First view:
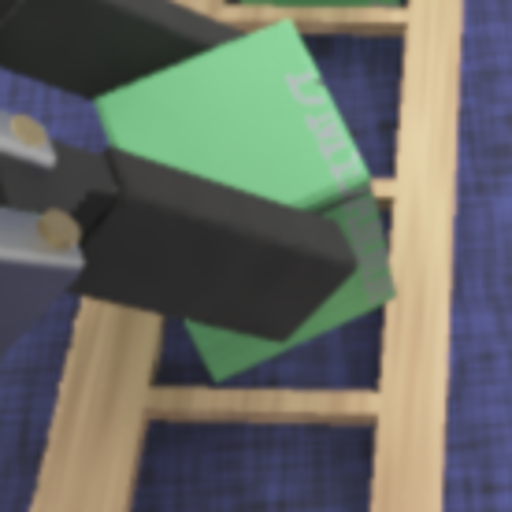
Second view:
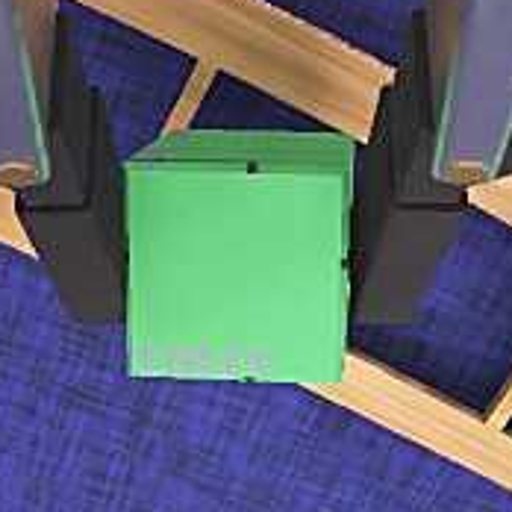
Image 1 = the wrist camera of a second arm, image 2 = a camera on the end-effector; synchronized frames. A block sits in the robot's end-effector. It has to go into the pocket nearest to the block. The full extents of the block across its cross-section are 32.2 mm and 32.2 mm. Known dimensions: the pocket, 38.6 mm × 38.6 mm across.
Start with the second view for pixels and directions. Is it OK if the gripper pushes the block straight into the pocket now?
Not yet. Swing the block's rear end 4.2 degrees right and 4.8 degrees away from the camera, pivoting on its leading end. Roll it 27.1 degrees clockwise, as seen from its rear end. Then guide it straight in.
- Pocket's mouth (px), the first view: (277, 287)
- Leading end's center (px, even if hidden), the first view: (274, 262)
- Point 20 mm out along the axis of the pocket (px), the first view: (265, 223)
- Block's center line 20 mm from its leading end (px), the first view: (253, 205)
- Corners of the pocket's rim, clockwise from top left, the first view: (185, 193), (394, 197), (380, 392), (147, 387)
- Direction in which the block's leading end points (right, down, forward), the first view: [0.06, 0.61, 0.79]
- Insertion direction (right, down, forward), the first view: [0.00, 0.68, 0.73]
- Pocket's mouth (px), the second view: (264, 204)
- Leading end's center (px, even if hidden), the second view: (262, 218)
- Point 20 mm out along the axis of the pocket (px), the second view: (260, 237)
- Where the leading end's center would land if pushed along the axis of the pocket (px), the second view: (263, 205)
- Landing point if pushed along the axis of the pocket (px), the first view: (278, 287)
